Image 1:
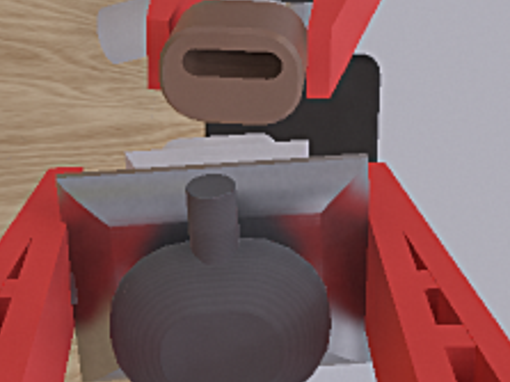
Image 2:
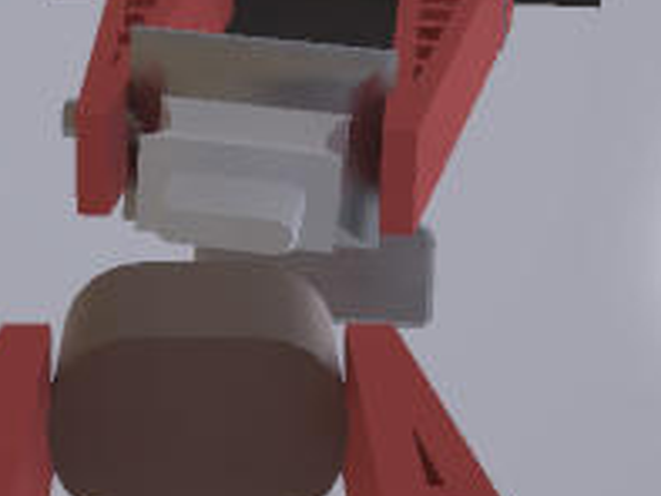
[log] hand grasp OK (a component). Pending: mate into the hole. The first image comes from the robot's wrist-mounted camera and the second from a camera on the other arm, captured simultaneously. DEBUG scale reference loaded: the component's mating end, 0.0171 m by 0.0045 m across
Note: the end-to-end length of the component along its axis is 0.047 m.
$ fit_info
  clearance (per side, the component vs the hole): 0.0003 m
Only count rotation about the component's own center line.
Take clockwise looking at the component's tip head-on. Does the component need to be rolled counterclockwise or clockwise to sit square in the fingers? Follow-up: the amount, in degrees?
3 degrees counterclockwise

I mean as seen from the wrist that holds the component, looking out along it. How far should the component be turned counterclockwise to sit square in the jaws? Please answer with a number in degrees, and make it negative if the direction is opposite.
-3
